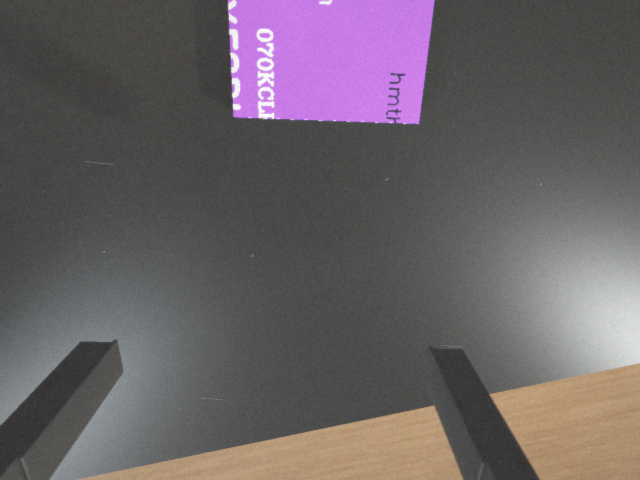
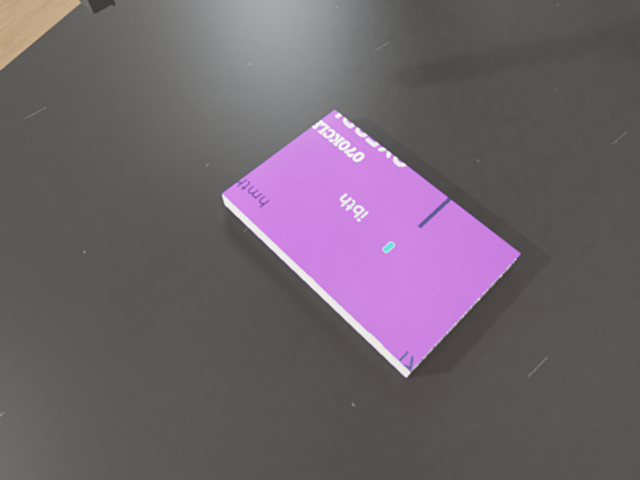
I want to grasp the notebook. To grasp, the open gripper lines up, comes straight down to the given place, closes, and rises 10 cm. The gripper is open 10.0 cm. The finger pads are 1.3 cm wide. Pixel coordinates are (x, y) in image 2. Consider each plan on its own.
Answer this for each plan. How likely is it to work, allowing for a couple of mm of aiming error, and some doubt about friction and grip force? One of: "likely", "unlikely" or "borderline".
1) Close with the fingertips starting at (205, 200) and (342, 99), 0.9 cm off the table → borderline
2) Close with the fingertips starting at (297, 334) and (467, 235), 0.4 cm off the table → unlikely
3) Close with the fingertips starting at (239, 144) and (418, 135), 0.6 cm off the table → unlikely
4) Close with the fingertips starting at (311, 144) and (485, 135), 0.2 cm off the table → unlikely
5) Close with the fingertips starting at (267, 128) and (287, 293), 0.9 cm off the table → unlikely
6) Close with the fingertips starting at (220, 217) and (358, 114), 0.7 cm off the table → likely
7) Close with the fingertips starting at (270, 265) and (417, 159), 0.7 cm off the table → likely
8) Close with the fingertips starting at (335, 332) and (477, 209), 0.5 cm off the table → likely
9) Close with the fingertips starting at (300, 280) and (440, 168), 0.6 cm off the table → likely
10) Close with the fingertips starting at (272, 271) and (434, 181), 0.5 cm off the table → likely
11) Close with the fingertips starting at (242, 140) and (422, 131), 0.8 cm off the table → unlikely
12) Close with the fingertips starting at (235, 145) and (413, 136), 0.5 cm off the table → unlikely
